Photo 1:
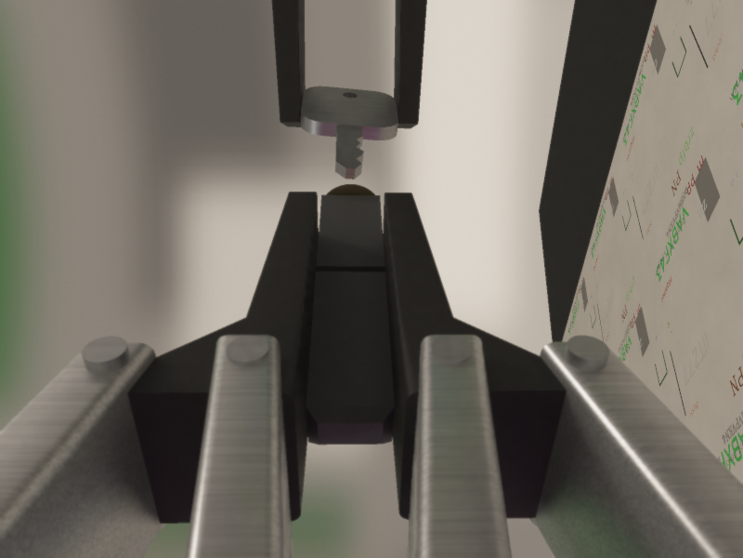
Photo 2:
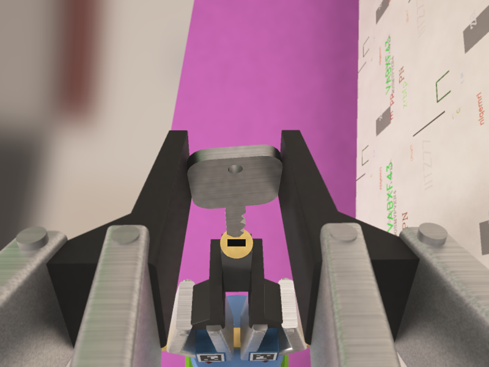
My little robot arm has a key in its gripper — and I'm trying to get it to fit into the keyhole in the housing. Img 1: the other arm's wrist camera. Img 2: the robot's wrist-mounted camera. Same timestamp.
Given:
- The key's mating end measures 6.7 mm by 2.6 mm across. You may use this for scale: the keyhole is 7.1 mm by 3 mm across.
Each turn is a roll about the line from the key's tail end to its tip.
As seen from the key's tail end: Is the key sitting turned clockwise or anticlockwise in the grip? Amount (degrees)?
5° anticlockwise
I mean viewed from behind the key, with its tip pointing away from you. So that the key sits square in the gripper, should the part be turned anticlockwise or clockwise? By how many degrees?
5° clockwise
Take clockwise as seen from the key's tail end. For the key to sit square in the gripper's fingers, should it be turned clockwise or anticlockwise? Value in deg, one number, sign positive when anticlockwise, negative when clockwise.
-5
